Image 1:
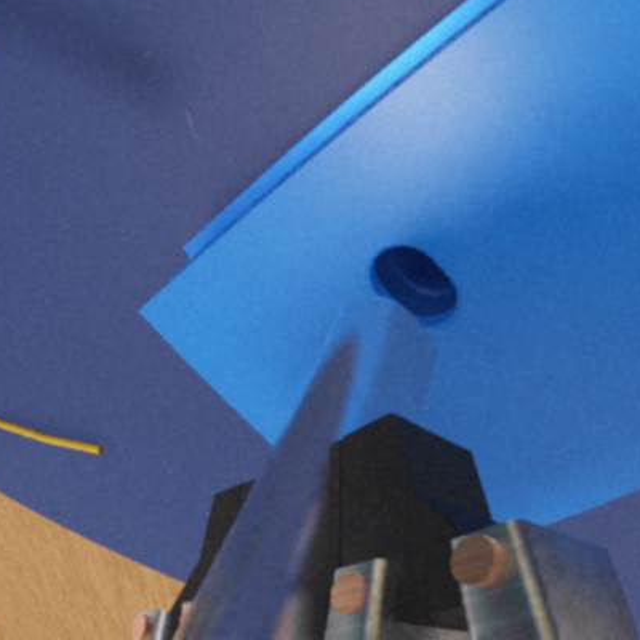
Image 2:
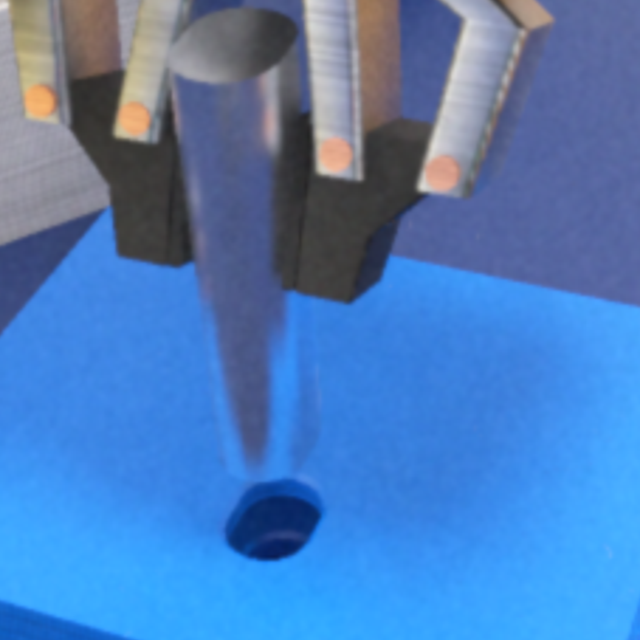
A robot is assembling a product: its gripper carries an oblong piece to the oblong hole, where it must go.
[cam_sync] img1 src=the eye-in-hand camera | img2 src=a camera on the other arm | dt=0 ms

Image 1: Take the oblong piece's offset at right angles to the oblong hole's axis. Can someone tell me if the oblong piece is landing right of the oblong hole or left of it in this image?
It's landing left of it.
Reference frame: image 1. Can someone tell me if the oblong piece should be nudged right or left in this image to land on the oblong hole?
It should be nudged right.
